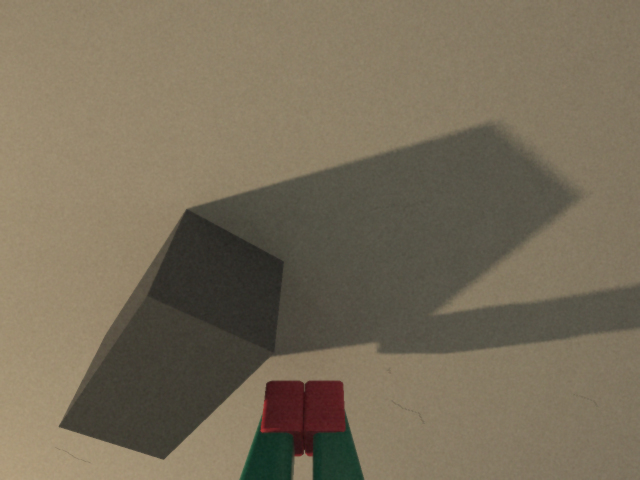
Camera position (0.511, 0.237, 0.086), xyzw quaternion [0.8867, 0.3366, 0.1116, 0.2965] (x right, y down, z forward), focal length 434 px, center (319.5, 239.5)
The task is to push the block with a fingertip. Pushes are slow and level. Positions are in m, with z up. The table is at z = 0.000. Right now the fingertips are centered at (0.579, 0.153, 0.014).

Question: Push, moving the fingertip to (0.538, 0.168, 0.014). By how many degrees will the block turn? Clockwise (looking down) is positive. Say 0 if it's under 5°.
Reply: -42

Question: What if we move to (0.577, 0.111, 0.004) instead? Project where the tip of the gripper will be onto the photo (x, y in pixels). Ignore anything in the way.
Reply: (219, 419)

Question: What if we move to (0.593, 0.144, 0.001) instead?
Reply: (321, 386)
